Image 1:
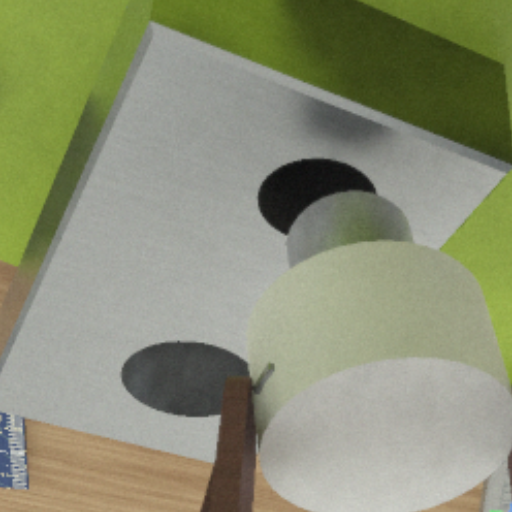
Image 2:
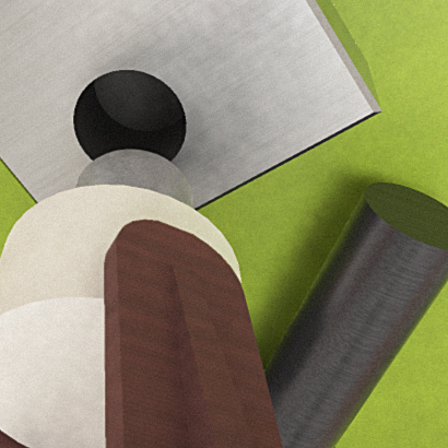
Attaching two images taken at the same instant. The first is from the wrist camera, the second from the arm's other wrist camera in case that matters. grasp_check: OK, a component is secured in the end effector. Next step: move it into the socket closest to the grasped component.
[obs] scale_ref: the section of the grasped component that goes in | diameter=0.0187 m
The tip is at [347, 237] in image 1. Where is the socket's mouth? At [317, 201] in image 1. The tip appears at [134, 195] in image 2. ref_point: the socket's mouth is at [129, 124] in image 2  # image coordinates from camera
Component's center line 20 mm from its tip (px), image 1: [367, 335]
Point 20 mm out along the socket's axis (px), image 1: [316, 301]
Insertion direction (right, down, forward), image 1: [0.00, -0.85, 0.53]
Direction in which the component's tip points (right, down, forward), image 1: [-0.14, -0.78, 0.62]
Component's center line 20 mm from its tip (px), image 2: [118, 283]
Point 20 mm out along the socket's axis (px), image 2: [108, 179]
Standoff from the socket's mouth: 12 mm
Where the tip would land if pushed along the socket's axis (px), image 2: [144, 161]
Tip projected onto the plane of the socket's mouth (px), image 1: [347, 177]
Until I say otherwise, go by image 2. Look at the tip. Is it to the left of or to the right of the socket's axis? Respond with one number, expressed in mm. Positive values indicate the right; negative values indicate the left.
4
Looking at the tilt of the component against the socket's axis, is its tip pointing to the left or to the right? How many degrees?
5° left
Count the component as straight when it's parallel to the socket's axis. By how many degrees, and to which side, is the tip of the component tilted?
5° to the left
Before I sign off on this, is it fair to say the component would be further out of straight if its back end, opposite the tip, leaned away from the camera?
Yes
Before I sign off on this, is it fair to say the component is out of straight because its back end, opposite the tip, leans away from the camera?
Yes
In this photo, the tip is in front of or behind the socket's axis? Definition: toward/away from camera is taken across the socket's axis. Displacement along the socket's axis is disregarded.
Behind
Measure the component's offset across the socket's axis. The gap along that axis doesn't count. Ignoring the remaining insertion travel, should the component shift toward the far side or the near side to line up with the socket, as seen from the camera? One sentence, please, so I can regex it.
It should shift toward the near side.
